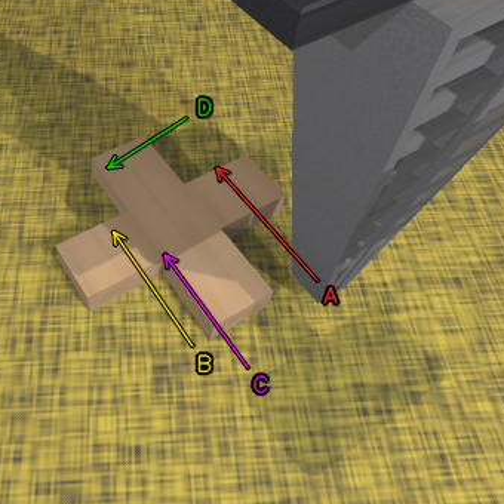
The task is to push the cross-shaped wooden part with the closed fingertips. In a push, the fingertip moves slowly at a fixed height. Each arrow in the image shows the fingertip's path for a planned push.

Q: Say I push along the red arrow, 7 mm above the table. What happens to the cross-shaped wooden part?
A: It slides, and turns counterclockwise by about 35° (seen from above).
